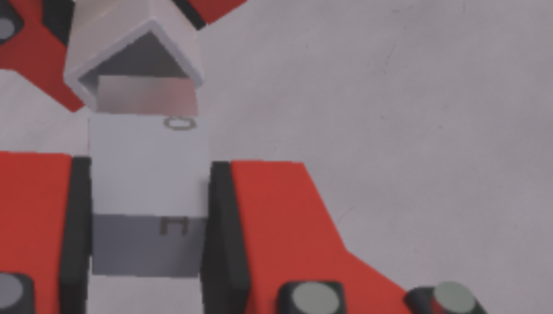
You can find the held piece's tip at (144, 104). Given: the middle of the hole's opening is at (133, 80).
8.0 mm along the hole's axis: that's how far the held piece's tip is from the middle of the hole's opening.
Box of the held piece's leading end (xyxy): [100, 75, 190, 132]
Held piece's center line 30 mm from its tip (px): (147, 222)
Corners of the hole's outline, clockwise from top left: (77, 80), (151, 31), (190, 80), (118, 125)
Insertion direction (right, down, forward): [0.02, -0.57, 0.82]
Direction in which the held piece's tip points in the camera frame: [0.02, -0.57, 0.82]
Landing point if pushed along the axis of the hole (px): (143, 81)
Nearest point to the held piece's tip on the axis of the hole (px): (134, 103)

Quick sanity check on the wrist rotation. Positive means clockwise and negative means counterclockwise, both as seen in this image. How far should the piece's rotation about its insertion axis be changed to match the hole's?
-38.9°

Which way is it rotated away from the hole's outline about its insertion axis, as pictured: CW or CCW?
CW

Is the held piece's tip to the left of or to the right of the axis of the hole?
Right

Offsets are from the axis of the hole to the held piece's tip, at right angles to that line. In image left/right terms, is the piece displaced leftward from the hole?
No

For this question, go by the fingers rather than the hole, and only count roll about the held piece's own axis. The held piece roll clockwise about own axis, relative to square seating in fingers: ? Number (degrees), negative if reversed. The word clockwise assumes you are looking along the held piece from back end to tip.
0.0

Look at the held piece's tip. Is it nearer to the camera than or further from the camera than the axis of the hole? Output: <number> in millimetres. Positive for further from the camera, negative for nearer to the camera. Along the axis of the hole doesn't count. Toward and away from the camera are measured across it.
0

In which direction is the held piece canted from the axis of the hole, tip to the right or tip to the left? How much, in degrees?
Right, 0.3°
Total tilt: 0.3°
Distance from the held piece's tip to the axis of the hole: 2 mm
